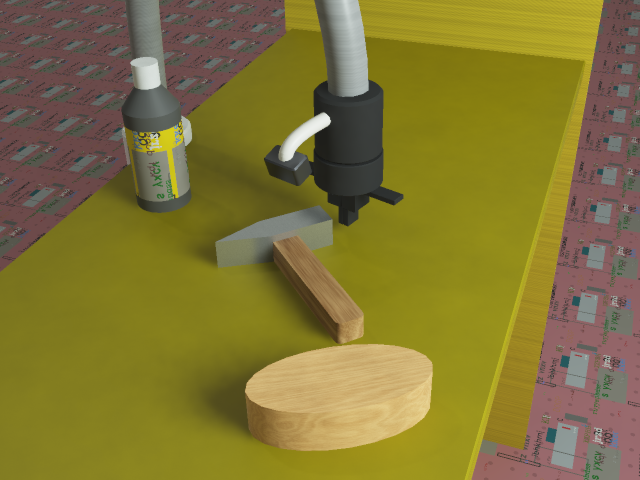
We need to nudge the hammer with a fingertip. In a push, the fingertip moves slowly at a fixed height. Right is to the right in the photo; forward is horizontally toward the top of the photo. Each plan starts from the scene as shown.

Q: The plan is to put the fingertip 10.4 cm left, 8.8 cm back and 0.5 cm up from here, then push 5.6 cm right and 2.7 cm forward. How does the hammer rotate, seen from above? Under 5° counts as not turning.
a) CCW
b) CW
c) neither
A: a

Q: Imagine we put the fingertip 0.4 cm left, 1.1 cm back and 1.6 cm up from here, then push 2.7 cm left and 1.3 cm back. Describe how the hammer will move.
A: It slides along with almost no turn.

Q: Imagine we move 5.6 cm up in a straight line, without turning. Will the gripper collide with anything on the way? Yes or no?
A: No
